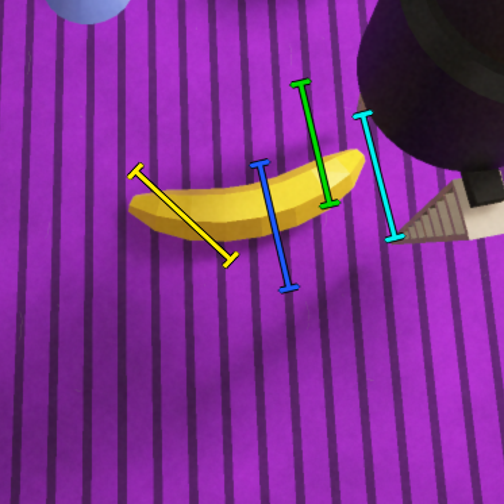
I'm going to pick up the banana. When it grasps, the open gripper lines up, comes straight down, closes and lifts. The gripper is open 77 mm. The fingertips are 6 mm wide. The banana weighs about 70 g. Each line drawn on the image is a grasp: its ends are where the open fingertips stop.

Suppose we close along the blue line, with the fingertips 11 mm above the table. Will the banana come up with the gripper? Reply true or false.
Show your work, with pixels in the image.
Open fingertips: (259, 163) and (289, 288)
Way in: clear.
The fingers overlap it by 17 mm from their tips.
Width at the pads: 31 mm
Once gripped, the pads press on it head-on.
Weight: about 70 g
Center of mass: (253, 202), 10 mm horizontally from the middle of where it's gripped
The pads can hold that.
Answer: true
